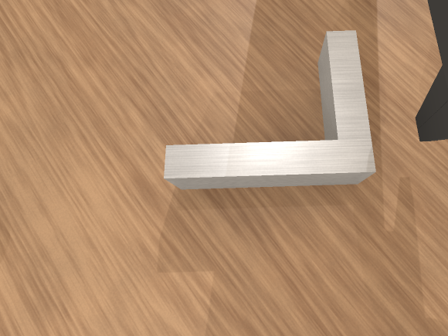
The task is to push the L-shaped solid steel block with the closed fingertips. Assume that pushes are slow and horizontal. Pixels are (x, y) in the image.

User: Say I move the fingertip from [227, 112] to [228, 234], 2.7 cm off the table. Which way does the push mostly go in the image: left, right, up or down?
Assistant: down

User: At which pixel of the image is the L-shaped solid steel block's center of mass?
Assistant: [297, 138]

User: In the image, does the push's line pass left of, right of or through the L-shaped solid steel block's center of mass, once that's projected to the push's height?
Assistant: Left of it

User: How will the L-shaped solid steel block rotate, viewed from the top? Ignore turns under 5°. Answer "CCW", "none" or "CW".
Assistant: CCW
